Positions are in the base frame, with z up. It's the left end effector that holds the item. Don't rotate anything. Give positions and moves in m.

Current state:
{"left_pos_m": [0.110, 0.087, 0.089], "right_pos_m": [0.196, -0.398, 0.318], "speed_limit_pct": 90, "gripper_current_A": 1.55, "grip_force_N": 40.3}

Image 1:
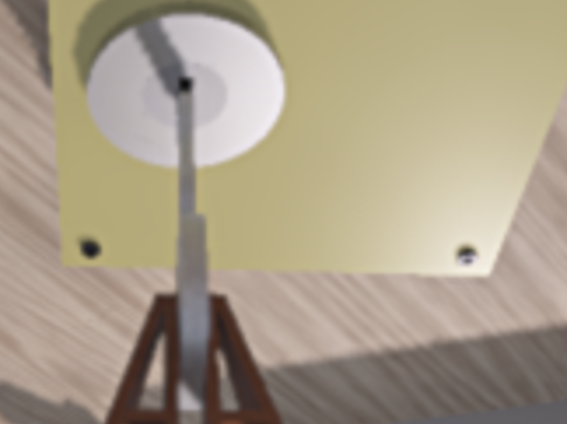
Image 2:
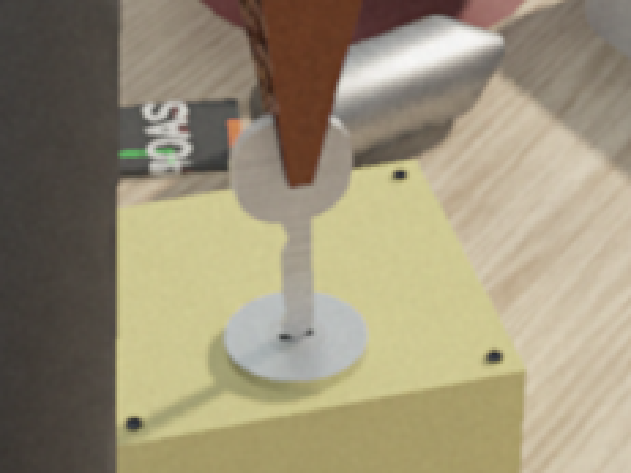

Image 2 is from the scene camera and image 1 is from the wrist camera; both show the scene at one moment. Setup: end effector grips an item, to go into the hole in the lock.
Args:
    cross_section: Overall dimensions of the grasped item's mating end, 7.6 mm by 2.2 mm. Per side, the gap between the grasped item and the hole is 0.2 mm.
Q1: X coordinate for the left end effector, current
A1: 0.110 m

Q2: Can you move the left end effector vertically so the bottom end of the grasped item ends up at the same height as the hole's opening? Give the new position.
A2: [0.110, 0.087, 0.089]

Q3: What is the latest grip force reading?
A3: 40.3 N
